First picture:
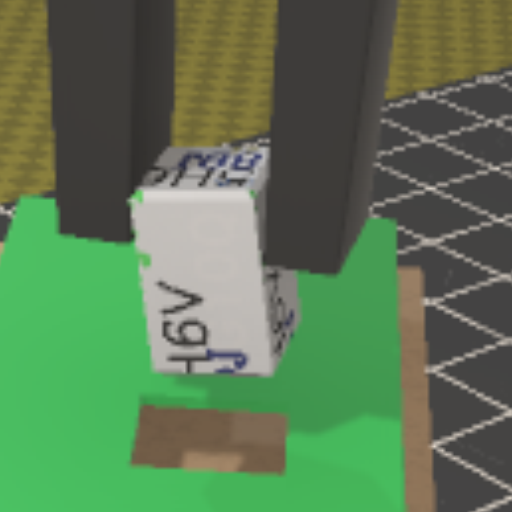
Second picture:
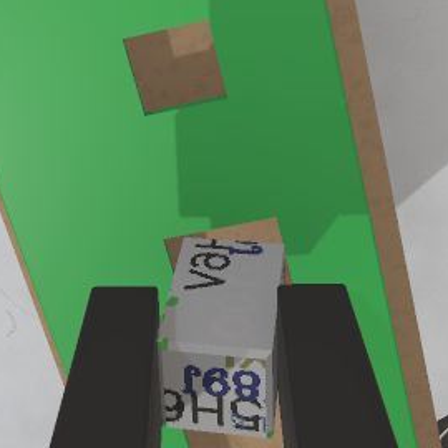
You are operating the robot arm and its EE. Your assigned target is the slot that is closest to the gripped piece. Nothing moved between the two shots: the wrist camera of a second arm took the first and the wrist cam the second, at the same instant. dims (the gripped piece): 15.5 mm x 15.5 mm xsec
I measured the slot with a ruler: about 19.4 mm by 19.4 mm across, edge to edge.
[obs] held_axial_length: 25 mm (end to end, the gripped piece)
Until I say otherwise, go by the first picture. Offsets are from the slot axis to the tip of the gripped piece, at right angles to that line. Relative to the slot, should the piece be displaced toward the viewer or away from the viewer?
Toward the viewer
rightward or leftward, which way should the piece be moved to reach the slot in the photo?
leftward
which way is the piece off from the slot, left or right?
right
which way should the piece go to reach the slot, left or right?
left
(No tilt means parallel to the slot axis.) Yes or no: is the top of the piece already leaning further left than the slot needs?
yes
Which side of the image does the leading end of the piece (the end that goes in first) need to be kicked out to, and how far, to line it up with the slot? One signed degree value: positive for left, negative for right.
9°
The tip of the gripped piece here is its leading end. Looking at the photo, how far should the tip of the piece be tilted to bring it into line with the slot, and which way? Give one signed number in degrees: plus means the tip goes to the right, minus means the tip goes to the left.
-9°
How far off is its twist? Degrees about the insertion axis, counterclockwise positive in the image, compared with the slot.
-12
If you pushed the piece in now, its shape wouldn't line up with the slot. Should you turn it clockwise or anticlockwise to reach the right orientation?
Turn it anticlockwise.
